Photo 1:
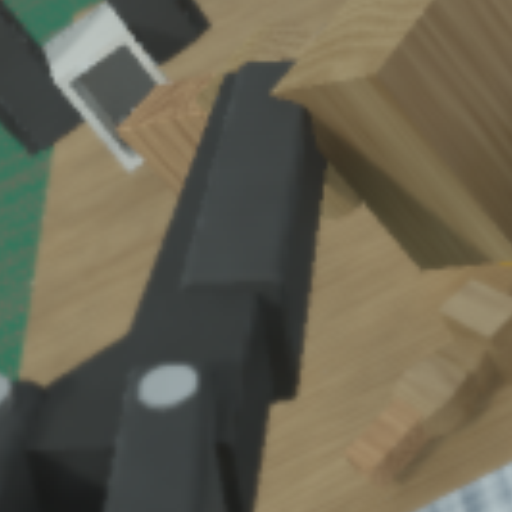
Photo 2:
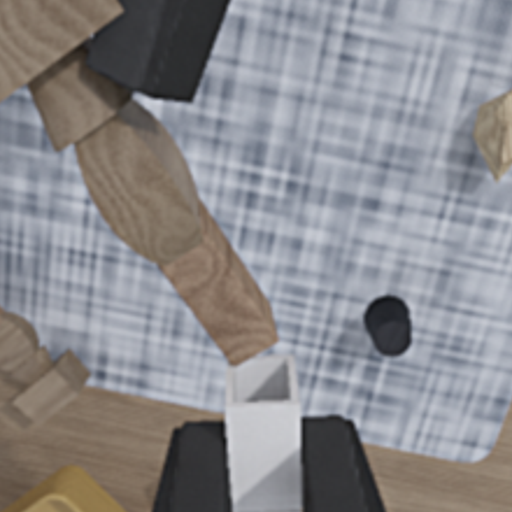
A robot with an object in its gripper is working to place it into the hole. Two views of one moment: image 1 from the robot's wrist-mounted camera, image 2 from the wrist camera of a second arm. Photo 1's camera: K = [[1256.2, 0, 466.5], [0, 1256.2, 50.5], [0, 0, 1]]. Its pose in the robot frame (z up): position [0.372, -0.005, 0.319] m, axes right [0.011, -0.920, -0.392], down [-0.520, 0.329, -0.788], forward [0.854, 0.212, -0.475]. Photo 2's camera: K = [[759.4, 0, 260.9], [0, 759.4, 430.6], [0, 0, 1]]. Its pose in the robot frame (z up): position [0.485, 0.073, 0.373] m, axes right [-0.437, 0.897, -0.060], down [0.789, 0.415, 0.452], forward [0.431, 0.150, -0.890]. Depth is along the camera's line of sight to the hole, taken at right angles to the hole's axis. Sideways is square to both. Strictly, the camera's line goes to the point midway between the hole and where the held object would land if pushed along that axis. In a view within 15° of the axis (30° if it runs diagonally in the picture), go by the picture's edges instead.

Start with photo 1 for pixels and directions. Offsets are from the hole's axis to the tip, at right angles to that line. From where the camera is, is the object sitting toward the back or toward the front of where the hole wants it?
back

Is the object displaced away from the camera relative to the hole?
Yes

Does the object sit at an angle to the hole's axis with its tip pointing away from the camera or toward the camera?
away

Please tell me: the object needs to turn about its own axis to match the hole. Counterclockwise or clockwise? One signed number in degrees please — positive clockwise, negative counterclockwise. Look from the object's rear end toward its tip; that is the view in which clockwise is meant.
+3

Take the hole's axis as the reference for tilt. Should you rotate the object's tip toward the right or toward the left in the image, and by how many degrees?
Toward the right, 28°

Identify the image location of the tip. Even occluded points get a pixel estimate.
[167, 143]

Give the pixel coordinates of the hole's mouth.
[128, 102]

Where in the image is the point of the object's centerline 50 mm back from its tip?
[362, 111]

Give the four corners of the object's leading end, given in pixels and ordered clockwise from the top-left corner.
[156, 87], [216, 155], [179, 199], [116, 131]

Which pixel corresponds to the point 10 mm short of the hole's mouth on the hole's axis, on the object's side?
[136, 118]

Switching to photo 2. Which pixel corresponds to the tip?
[253, 336]

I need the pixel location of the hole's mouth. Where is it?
[261, 379]

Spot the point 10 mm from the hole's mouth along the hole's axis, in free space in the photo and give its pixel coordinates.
[259, 332]

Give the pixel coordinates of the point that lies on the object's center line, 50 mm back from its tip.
[94, 109]

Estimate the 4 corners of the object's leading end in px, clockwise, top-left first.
[230, 331], [271, 307], [279, 341], [234, 368]

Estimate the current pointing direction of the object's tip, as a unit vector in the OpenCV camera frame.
[0.52, 0.68, 0.52]

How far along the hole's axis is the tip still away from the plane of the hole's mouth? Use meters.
0.005 m

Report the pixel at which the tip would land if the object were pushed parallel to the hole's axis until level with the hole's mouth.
[255, 360]

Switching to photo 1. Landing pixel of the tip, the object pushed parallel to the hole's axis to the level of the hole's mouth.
[162, 134]

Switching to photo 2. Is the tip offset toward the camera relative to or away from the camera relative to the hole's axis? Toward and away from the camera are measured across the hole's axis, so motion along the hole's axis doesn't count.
away

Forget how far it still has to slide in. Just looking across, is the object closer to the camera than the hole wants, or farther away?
farther away
